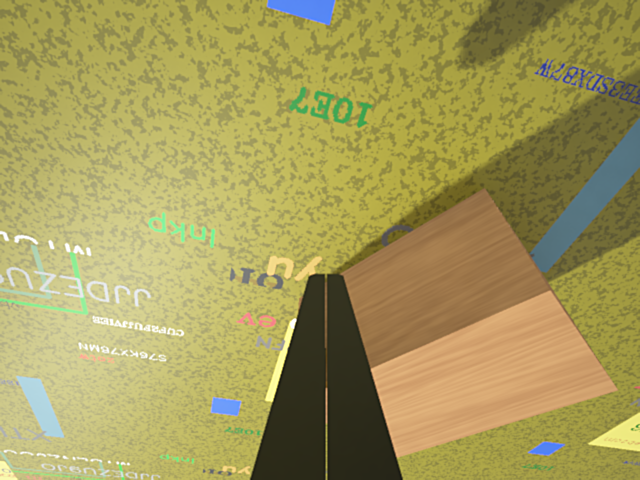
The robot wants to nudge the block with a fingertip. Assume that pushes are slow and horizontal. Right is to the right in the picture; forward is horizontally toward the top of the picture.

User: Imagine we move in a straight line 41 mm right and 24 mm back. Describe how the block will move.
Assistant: It slides, and turns clockwise by about 20° (seen from above).
